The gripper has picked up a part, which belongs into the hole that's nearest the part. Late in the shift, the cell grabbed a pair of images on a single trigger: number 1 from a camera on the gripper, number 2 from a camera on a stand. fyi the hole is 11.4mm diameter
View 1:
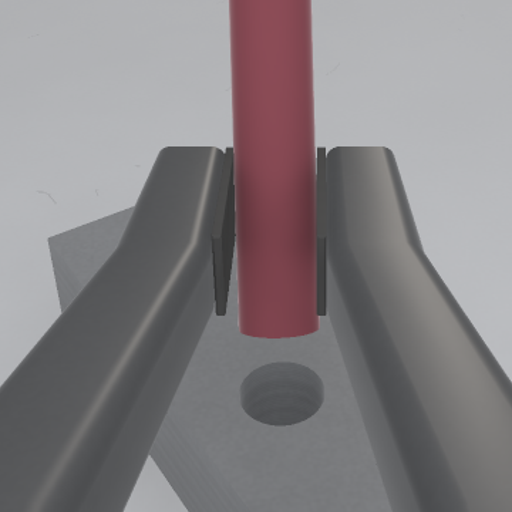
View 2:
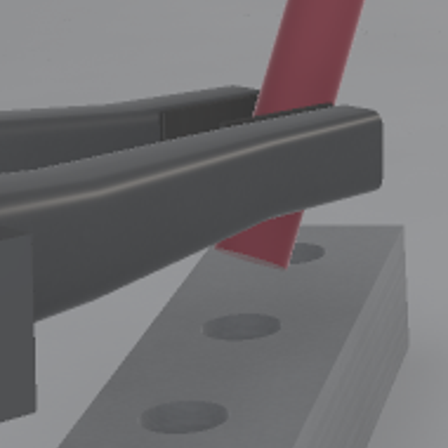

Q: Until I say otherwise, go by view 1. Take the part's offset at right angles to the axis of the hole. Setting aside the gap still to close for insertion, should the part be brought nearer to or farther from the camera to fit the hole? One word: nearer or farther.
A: nearer

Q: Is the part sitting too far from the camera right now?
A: Yes

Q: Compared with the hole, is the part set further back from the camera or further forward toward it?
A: Further back

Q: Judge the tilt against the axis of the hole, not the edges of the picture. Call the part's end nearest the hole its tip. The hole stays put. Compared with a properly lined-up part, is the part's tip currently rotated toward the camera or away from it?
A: The tip is rotated 29° toward the camera.

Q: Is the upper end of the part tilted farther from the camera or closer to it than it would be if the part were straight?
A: farther

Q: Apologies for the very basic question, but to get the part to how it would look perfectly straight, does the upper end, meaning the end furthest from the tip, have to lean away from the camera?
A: No
